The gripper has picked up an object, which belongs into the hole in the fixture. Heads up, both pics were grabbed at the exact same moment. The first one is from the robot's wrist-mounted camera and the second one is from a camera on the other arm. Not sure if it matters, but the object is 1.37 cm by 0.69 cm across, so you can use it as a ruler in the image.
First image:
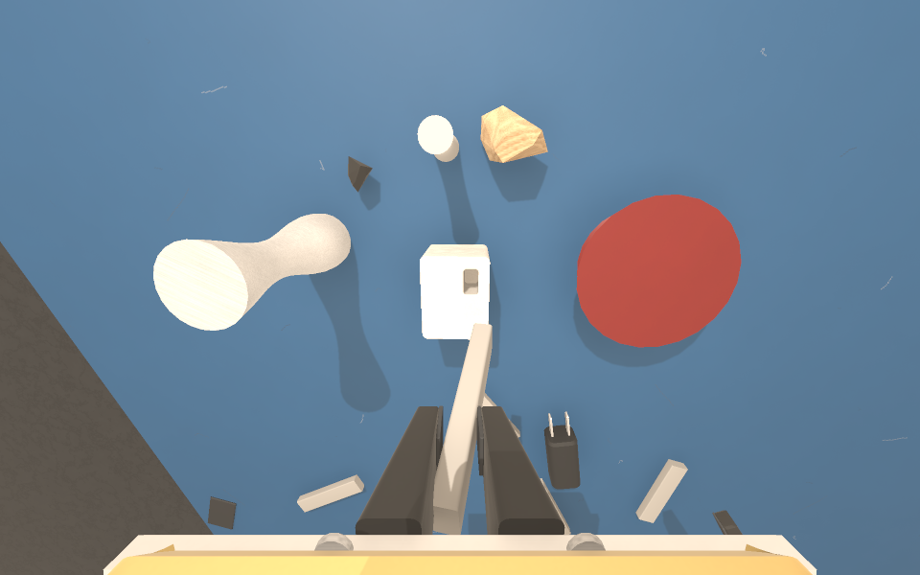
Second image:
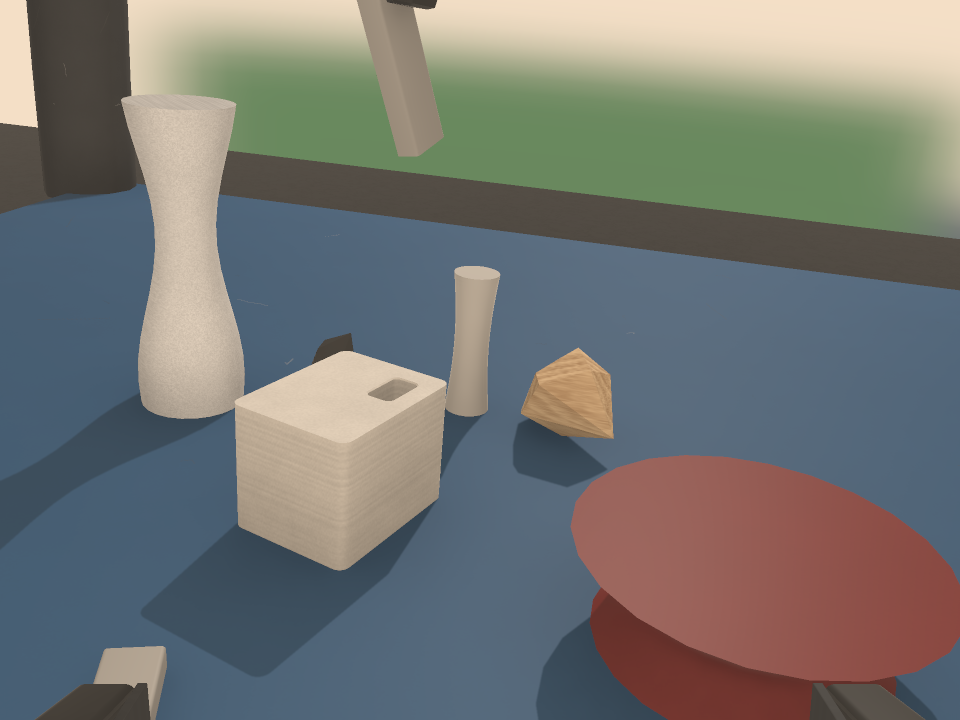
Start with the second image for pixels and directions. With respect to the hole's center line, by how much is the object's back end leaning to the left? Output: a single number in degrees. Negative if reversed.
17

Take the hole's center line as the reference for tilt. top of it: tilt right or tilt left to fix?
right

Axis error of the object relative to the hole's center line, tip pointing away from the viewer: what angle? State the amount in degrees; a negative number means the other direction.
9

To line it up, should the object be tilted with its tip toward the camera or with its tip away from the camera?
Tilt it 9° with its tip toward the camera.

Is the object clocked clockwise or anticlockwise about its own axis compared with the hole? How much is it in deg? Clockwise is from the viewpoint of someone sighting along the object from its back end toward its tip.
0°

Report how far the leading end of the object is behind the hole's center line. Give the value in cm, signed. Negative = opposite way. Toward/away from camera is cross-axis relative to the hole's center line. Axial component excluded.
-0.3

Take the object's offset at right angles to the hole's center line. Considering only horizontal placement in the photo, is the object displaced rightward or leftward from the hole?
It's displaced rightward.
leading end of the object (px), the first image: (482, 337)
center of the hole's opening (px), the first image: (470, 282)
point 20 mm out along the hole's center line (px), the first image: (470, 293)
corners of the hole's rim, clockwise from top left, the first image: (463, 269), (478, 269), (478, 295), (463, 294)
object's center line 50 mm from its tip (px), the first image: (455, 470)
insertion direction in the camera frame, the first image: [0.05, -0.30, 0.95]
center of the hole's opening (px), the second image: (392, 388)
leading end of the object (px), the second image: (421, 146)
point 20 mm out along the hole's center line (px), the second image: (395, 326)
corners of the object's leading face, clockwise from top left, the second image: (396, 156), (424, 136), (445, 136), (418, 156)
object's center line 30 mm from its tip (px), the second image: (392, 31)
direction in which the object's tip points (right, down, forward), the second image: [0.20, 0.82, 0.53]
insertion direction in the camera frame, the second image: [-0.08, 0.92, 0.38]
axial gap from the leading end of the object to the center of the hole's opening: 7.3 cm
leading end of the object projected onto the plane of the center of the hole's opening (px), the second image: (408, 394)
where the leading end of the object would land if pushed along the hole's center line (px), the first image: (480, 282)
